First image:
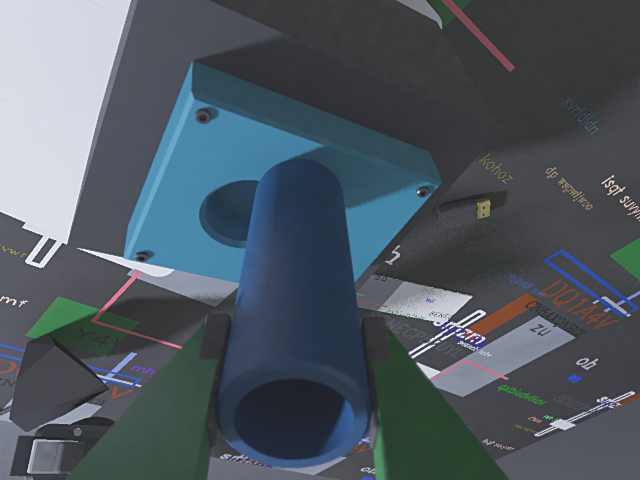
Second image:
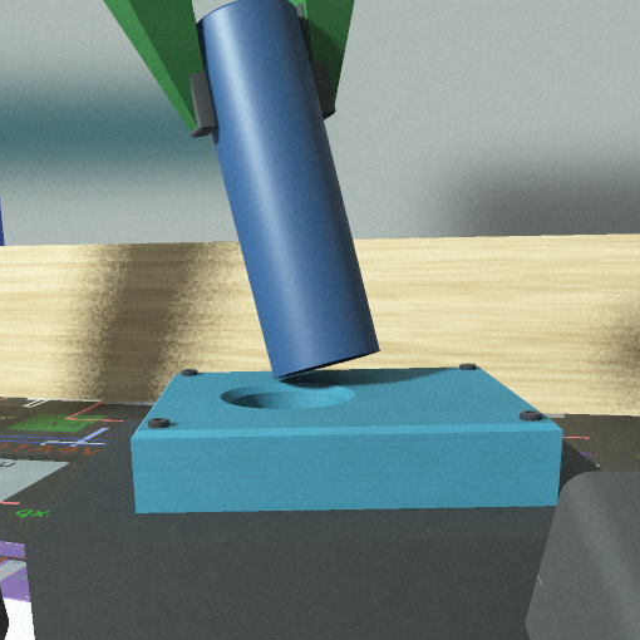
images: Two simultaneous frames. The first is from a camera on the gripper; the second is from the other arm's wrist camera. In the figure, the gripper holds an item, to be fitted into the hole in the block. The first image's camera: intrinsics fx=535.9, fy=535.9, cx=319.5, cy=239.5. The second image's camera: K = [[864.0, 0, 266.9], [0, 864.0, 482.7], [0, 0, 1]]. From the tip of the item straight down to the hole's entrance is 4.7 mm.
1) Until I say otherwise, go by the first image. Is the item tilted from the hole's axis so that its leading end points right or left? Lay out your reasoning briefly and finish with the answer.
Leading end at [299, 200]
50 mm back along its center line: [297, 287]
If it were straight, that would be at [318, 323]
The difference has a component of 19.2 px left
At about 3.72 px/mm, that's 19.2 / 3.72 = 5.2 mm
Its tail end leans asin(5.2 / 50) = 6° that way, so its leading end points right
So: Right

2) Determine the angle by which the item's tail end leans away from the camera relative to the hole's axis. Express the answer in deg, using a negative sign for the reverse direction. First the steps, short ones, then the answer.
Leading end at [299, 200]
50 mm back along its center line: [297, 287]
If it were straight, that would be at [318, 323]
The difference has a component of 30.8 px toward the camera
At about 2.15 px/mm, that's 30.8 / 2.15 = 14.3 mm
Its tail end leans asin(14.3 / 50) = 17° that way, so its leading end points away from the camera
So: -17

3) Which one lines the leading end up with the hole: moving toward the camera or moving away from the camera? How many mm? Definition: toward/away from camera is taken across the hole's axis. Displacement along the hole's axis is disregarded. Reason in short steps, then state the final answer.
The first image: leading end at [299, 200], hole at [248, 216]
The second image: leading end at [326, 365], hole at [287, 394]
Let g be the gap along the axis, d the offset away from the first image's camera, and s the offset to the right in the first image
s ≈ 18.1 mm
In the first image it looks -4.5 mm out along the axis: 0.71 g + 0.71 d - 0.05 s = -4.5
In the second image it looks 8.0 mm out along the axis: 0.98 g - 0.17 d + 0.09 s = 8.0
Solving: g = 4.8 mm, d = -9.9 mm
So: Away, 9.9 mm

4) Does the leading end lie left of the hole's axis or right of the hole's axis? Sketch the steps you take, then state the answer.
Leading end at [299, 200], hole at [248, 216]
Gap along the axis ≈ 4.7 mm
Pushed straight in, it lands at [298, 190]
Its miss has a component of 51.7 px right
Scale that way ≈ 2.86 px/mm
Offset = 51.7 / 2.86 = 18.1 mm
So: Right
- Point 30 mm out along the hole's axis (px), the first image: [253, 282]
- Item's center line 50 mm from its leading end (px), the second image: [281, 184]
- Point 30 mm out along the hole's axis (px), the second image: [285, 275]
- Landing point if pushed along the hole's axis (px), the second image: [326, 382]

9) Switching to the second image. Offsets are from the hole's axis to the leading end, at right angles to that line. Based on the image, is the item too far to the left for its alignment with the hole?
No

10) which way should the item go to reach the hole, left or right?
left

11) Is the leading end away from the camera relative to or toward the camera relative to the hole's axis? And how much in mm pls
Away, 17.8 mm
